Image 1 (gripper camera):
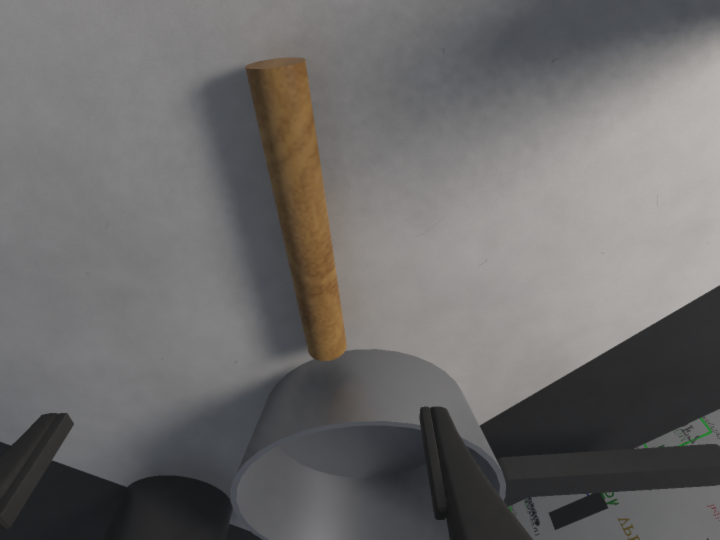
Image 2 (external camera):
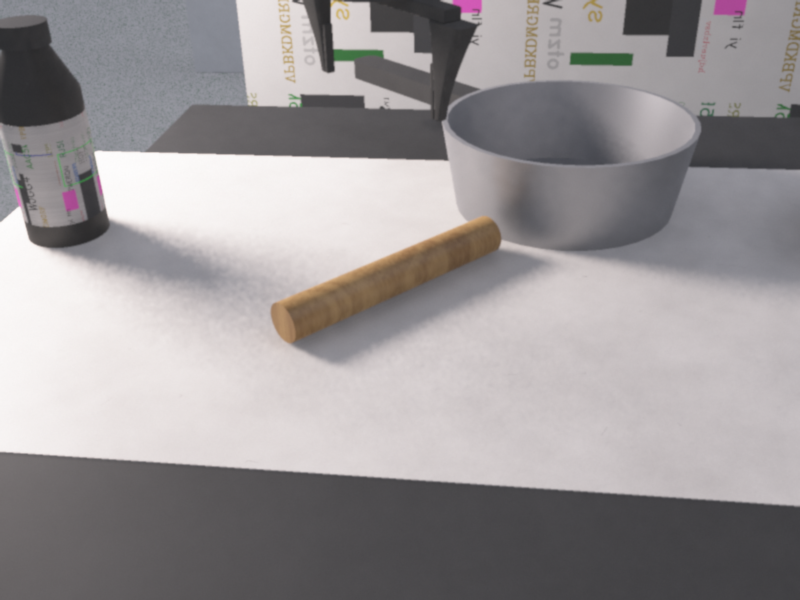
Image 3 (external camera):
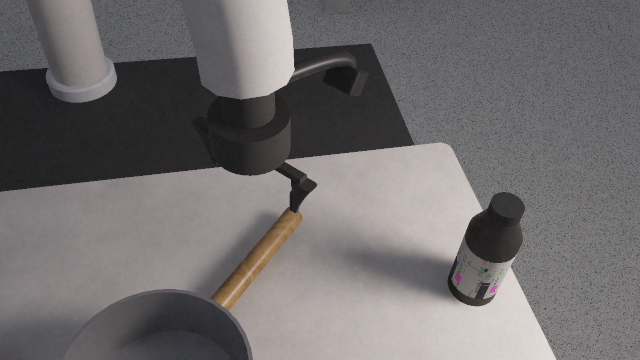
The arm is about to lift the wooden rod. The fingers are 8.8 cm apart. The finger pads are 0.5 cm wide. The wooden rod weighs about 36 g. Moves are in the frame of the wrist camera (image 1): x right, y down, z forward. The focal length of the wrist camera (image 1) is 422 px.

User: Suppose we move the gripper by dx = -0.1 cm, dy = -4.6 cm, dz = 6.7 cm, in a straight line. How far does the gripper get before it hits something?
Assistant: All the way

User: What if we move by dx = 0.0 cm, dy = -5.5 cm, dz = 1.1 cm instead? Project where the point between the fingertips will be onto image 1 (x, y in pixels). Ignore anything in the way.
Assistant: [256, 204]

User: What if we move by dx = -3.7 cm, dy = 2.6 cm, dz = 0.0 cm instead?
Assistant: [99, 518]

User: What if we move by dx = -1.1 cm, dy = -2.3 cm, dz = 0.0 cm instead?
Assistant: [203, 324]

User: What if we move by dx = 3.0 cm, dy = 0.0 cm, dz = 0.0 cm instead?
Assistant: [366, 414]

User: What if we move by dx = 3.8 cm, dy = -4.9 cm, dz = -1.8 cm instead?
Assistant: [401, 210]

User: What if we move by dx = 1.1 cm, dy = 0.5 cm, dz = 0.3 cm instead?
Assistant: [290, 429]

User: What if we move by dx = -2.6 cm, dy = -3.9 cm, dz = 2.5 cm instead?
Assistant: [184, 262]
